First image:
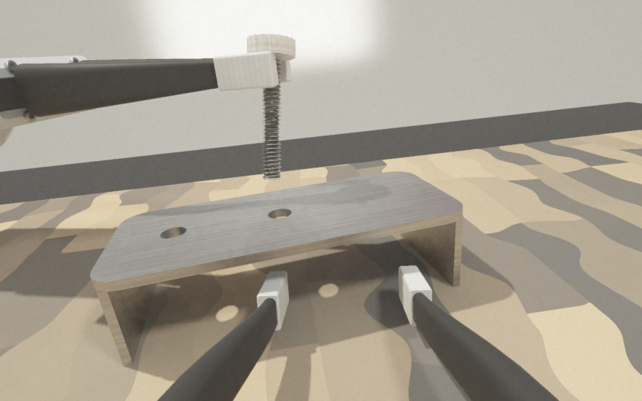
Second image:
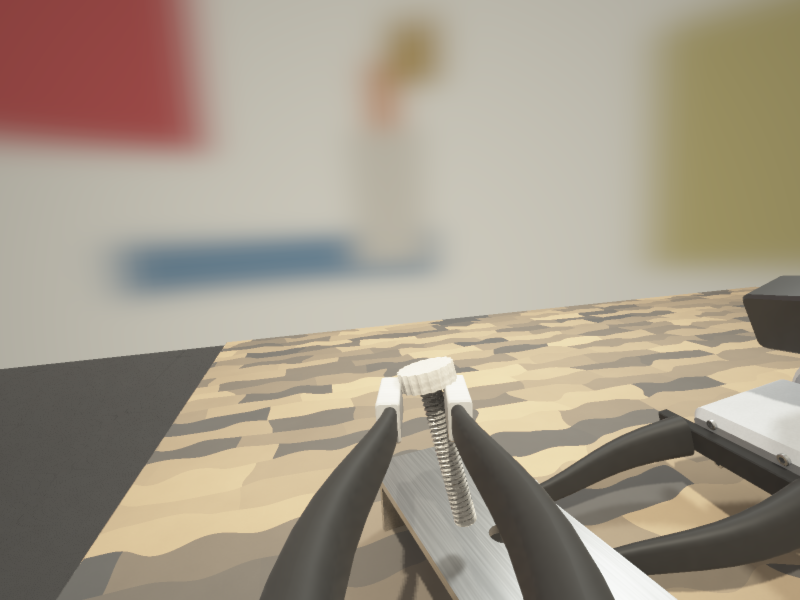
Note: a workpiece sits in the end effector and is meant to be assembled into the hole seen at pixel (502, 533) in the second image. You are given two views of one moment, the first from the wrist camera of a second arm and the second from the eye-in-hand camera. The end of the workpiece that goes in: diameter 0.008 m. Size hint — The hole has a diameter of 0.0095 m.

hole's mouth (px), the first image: (279, 213)
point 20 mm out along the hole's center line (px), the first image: (272, 165)
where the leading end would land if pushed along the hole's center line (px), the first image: (275, 200)
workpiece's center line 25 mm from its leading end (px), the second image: (447, 451)

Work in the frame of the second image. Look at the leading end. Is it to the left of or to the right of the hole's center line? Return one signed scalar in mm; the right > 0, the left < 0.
-12

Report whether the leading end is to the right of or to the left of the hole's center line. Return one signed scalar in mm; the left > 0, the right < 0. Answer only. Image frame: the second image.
12
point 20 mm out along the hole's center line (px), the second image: (501, 482)
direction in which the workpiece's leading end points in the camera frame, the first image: [-0.02, 0.98, 0.18]
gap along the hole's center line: 10 mm

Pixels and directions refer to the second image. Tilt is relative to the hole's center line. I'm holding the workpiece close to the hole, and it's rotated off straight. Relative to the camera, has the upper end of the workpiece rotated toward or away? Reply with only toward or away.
away

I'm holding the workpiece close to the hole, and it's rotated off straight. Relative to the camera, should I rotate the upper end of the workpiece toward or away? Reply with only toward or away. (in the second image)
toward
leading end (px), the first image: (271, 178)
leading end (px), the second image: (465, 520)

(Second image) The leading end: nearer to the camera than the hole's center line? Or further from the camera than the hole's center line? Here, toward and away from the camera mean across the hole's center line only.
nearer

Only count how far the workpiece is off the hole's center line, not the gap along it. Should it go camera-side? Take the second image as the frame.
No.

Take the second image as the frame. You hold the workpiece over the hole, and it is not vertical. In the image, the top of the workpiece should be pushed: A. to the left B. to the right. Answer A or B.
B

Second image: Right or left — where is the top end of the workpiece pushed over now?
It is pushed over to the left.
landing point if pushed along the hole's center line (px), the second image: (466, 546)
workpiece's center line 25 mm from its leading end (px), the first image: (271, 118)
